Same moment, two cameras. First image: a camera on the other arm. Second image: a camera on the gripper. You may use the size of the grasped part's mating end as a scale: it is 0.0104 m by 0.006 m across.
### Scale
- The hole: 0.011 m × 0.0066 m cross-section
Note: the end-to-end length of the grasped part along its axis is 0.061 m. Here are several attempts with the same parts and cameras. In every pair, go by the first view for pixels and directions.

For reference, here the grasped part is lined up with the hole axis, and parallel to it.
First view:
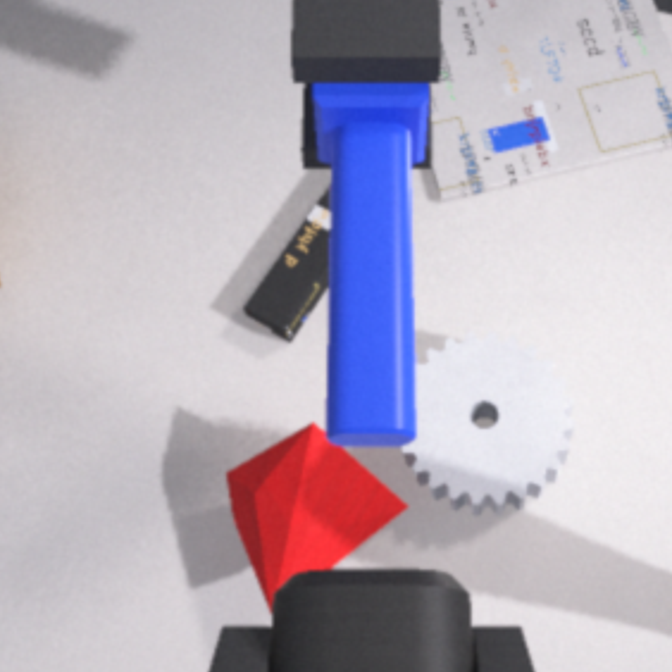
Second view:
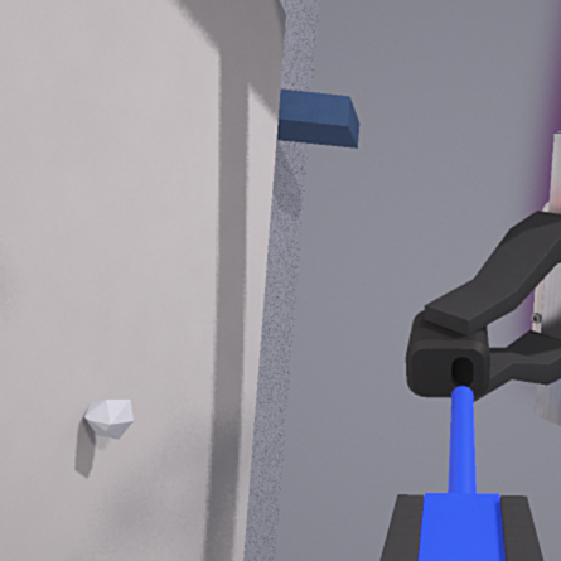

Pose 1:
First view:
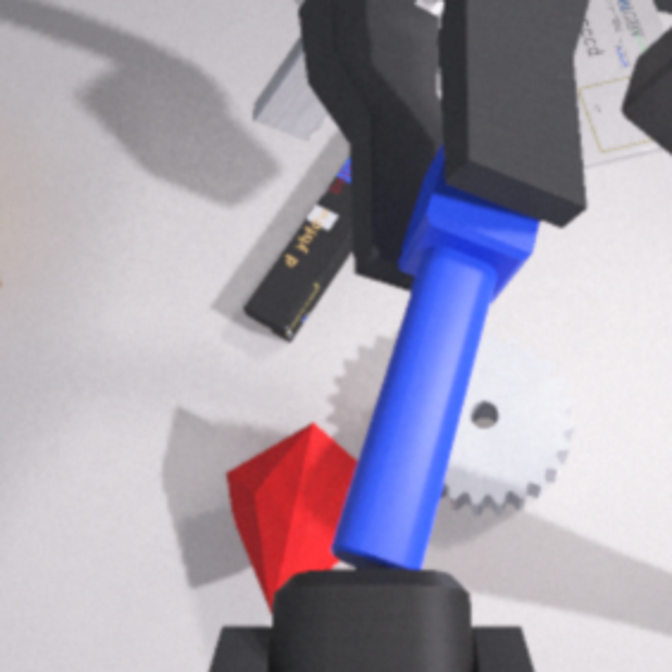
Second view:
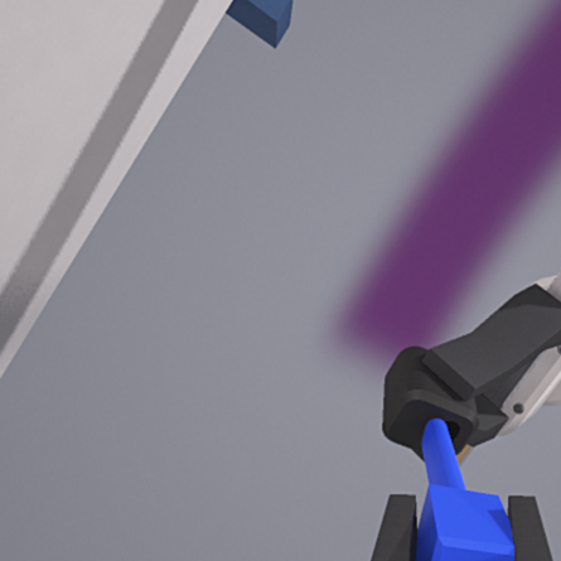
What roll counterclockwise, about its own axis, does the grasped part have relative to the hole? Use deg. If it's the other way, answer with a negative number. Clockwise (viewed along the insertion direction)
14
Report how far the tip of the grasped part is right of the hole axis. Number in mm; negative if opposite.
0
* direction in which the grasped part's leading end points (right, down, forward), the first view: [-0.28, 0.81, -0.52]

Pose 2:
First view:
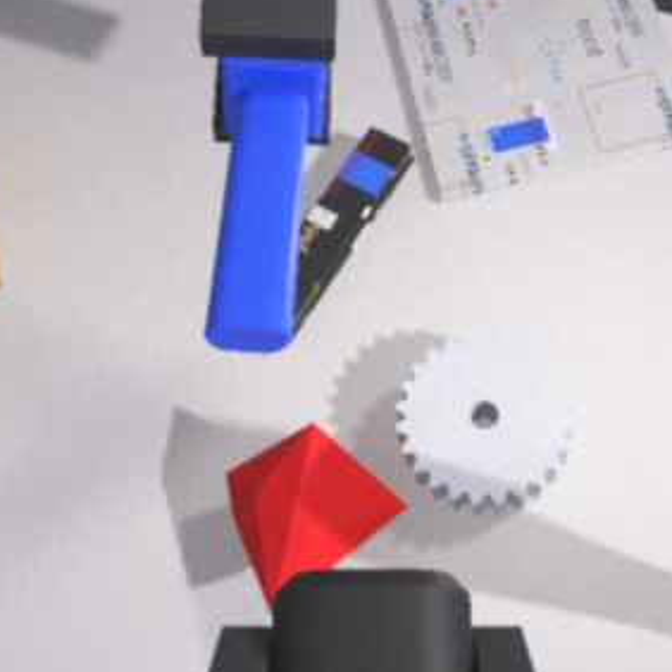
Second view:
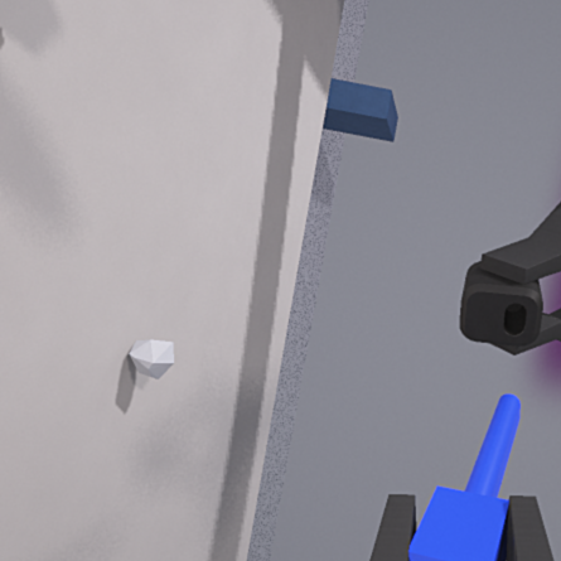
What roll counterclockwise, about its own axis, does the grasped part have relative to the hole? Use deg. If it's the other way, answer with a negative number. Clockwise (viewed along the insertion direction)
4
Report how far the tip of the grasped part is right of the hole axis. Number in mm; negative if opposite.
-15
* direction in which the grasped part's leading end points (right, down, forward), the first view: [-0.01, 0.79, -0.61]

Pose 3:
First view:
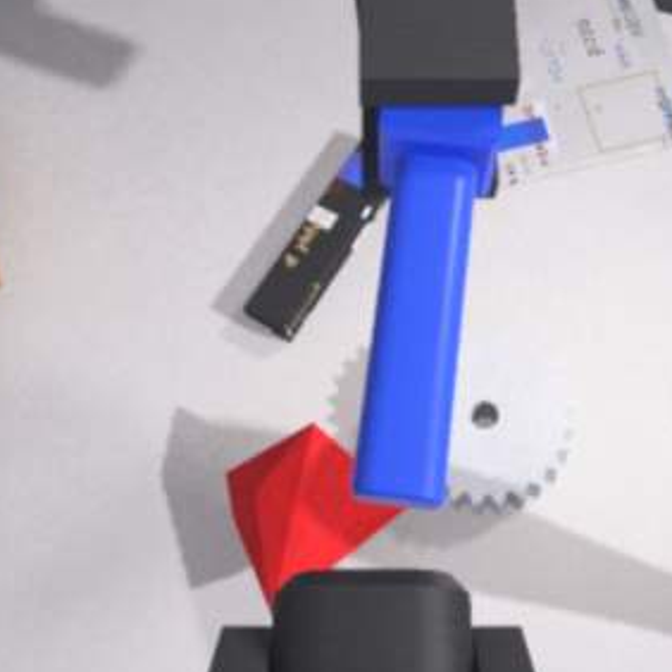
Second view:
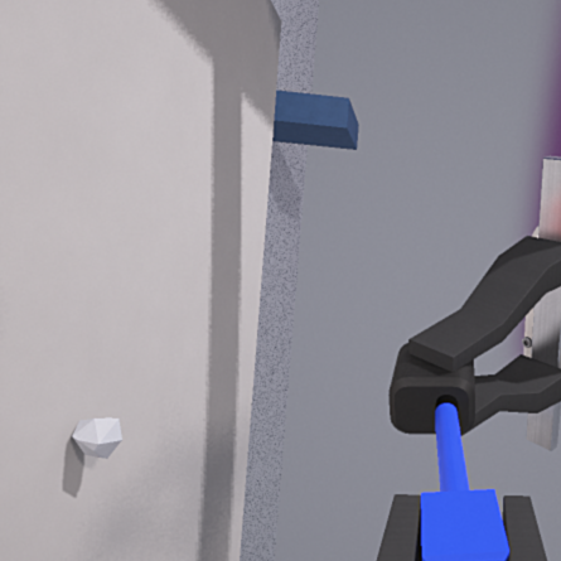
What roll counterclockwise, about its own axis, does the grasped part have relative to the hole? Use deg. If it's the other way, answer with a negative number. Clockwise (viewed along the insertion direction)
0
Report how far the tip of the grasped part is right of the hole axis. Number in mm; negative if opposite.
3
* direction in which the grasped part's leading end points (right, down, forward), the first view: [-0.13, 0.92, -0.36]
